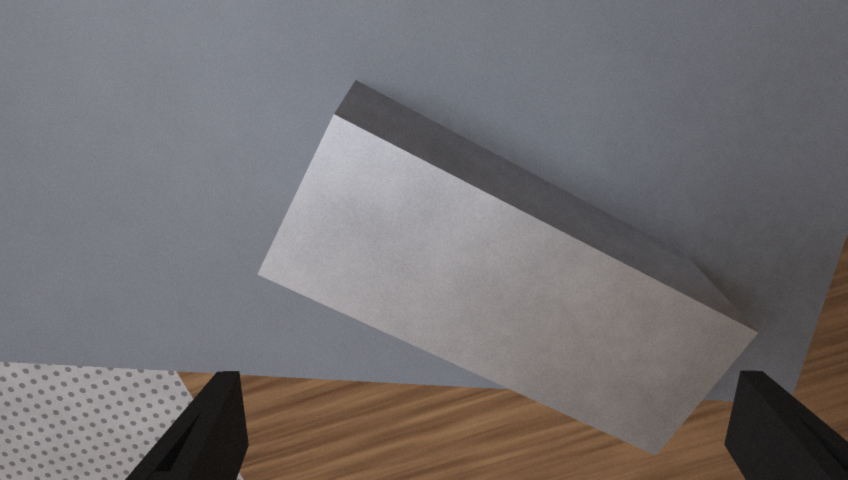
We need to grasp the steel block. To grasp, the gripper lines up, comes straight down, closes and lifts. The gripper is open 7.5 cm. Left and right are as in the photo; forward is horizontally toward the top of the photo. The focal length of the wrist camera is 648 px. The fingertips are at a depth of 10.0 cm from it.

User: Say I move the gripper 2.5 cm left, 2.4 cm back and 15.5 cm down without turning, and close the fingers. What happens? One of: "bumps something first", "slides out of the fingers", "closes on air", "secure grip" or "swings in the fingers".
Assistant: bumps something first

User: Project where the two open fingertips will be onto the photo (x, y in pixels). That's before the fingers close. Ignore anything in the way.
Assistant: [287, 212] and [479, 211]

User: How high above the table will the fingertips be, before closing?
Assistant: 3.8 cm
